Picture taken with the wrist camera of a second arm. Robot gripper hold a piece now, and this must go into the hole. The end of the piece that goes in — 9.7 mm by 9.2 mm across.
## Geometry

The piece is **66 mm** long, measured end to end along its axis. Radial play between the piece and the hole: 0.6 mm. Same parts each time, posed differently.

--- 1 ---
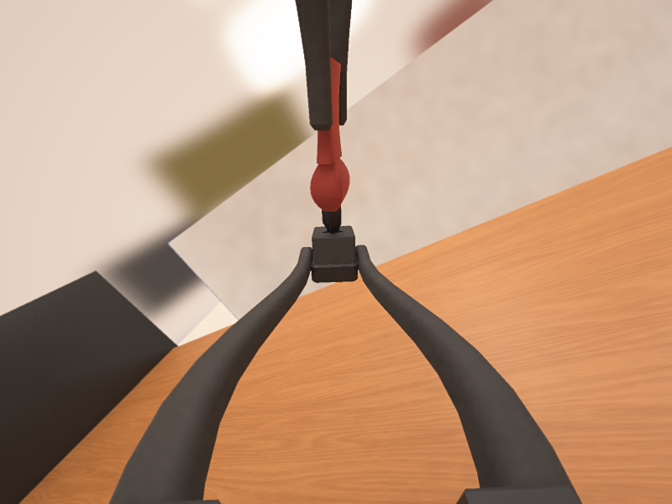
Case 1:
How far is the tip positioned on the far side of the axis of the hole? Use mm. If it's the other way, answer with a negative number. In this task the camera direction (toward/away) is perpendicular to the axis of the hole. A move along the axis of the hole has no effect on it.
-1.9
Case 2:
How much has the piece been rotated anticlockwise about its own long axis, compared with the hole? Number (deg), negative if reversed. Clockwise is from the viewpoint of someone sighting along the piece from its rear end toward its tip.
-14
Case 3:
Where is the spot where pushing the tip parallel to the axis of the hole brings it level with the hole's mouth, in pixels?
(333, 232)
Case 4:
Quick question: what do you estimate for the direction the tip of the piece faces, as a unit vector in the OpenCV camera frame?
[0.03, 0.83, 0.55]

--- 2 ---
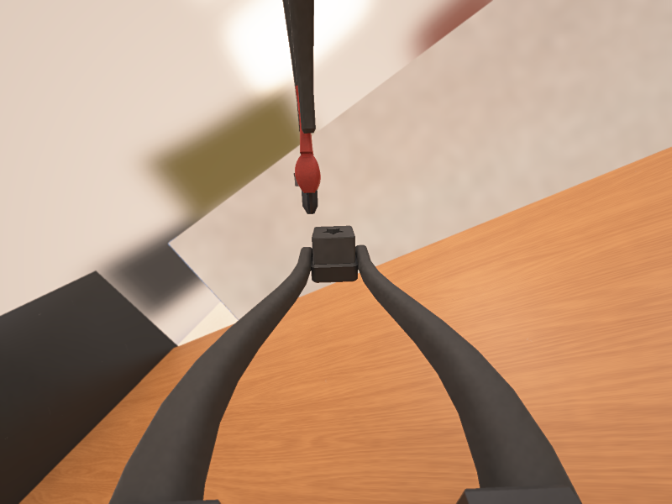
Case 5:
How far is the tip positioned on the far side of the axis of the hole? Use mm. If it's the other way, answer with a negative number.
29.6
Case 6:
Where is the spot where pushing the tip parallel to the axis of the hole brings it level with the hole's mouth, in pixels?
(311, 219)
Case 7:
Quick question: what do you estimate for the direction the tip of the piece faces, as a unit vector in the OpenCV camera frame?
[0.04, 0.97, 0.22]

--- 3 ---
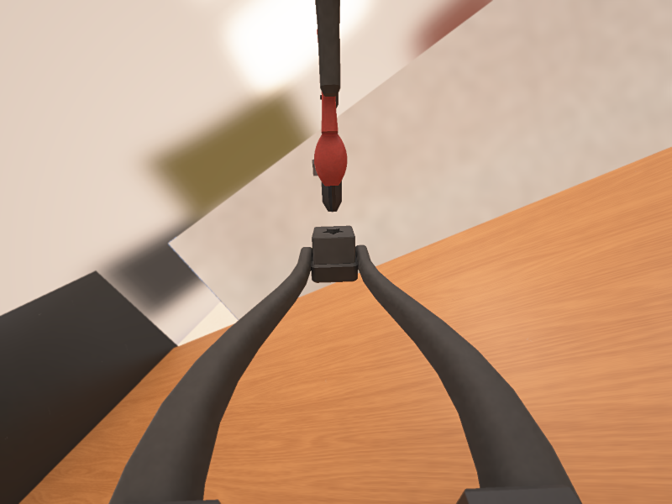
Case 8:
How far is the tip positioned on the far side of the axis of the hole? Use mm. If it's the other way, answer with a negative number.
0.0
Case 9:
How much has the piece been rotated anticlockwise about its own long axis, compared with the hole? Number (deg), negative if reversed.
0
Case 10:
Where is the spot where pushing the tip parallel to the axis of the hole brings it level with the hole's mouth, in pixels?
(333, 231)
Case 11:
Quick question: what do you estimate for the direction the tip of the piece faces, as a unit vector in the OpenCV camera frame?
[0.03, 0.92, 0.38]

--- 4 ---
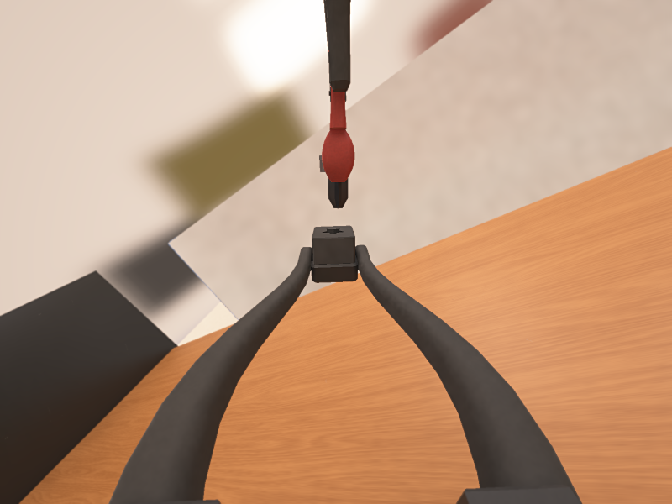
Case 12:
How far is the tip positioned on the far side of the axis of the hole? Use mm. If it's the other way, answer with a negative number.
1.1
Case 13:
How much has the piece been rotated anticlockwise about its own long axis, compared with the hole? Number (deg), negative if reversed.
0
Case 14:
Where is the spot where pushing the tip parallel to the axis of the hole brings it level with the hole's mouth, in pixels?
(338, 230)
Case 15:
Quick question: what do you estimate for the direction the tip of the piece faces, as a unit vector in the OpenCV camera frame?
[0.01, 0.92, 0.39]

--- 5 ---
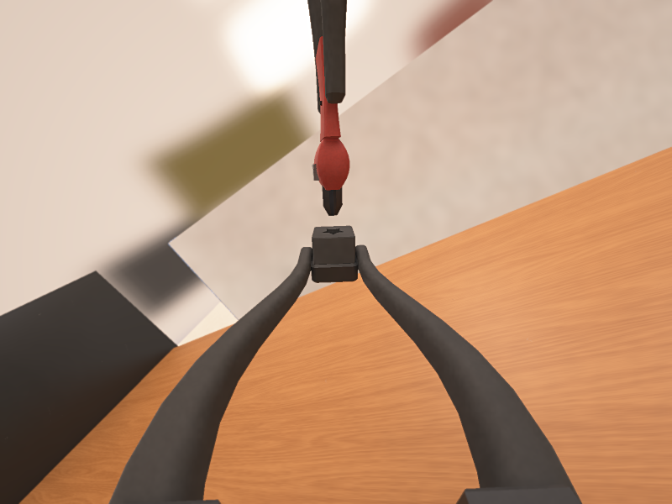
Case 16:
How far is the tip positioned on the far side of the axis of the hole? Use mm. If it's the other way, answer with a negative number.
0.0
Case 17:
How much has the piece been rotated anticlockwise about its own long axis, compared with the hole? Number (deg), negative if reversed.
9
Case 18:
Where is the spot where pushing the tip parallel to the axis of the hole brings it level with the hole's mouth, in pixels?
(333, 231)
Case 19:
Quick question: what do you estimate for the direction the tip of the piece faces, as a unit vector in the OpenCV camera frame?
[0.03, 0.93, 0.37]

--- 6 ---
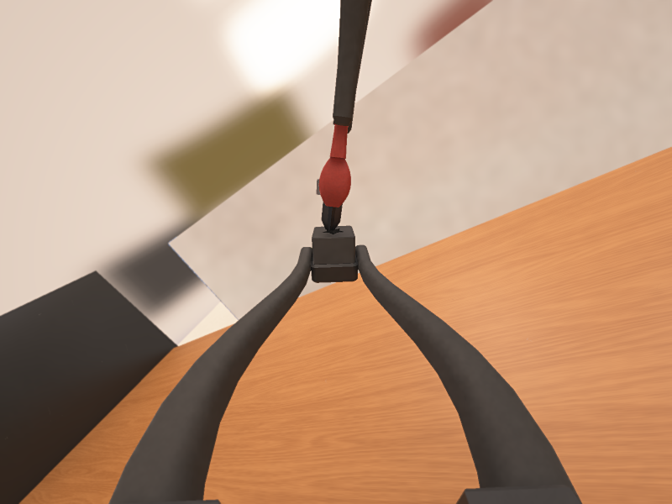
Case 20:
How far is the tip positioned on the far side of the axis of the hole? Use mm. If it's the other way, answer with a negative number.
0.0
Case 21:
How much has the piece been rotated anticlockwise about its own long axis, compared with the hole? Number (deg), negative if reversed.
-1
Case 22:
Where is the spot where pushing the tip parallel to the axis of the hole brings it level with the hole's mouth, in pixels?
(329, 231)
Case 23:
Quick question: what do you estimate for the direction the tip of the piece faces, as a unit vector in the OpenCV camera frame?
[-0.12, 0.92, 0.38]
